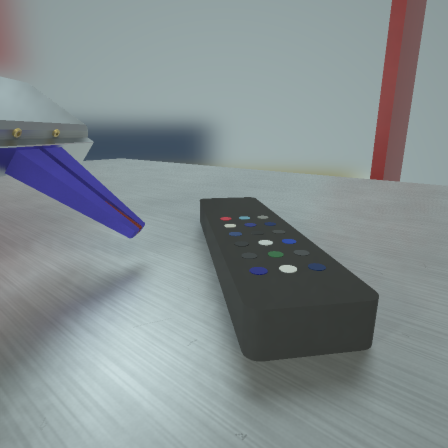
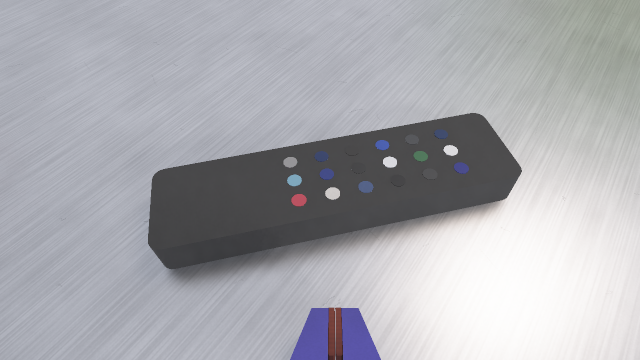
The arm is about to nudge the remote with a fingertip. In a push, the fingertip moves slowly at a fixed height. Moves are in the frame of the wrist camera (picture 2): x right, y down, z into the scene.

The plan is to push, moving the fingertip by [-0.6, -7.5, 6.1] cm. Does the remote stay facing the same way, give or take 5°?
No.

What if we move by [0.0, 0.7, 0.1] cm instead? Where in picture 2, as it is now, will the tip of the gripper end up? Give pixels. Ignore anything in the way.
[334, 329]

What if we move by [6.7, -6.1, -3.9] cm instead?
[572, 146]

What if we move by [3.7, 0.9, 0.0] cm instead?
[430, 336]
